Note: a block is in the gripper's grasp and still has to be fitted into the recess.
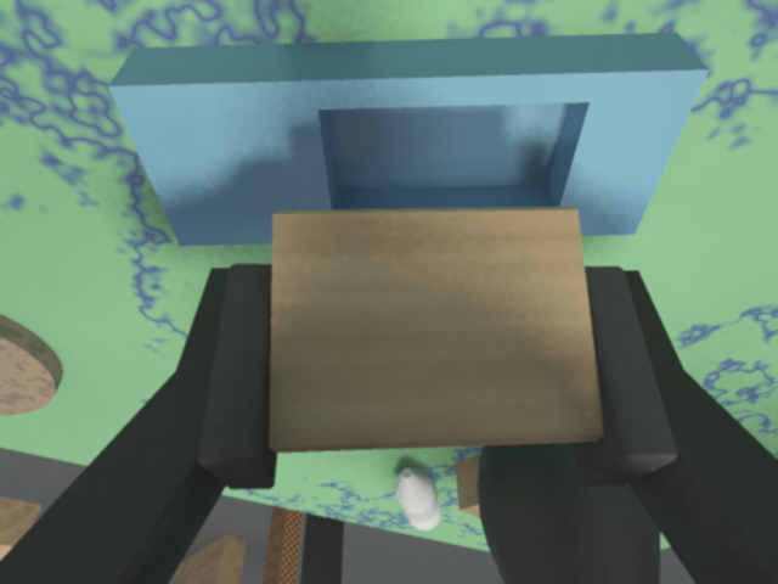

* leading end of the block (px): x=419, y=231
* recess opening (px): x=448, y=166
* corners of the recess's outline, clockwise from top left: x=317, y=109, x=589, y=102, x=557, y=213, x=332, y=219
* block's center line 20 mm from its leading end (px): x=425, y=360
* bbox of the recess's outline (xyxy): [317, 102, 589, 219]
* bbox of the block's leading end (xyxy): [280, 206, 569, 252]
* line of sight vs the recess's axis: 37 degrees
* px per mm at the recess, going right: 5.4
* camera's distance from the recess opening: 10.1 cm
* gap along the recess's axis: 20.7 mm
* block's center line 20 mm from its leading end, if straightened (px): x=427, y=336
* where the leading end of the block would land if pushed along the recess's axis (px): x=413, y=153

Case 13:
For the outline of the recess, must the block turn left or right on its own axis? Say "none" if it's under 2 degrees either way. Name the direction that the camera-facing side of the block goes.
left

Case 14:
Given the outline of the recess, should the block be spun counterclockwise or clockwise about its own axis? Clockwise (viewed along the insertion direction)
counterclockwise

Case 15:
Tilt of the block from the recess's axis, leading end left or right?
right

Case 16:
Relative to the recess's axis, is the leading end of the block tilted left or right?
right

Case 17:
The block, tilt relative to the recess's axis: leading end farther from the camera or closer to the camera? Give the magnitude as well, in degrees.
28 degrees closer

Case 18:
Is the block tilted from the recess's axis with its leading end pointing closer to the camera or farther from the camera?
closer

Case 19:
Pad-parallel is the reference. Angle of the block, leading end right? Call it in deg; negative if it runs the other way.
-2

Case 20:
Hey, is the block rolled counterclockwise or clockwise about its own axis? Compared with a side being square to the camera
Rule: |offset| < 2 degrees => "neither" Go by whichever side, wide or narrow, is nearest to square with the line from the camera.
clockwise

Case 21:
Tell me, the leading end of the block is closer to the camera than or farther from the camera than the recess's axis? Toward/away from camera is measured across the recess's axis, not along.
closer

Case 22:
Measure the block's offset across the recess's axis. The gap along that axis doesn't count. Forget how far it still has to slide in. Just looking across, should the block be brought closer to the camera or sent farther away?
farther away
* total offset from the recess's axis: 7.2 mm
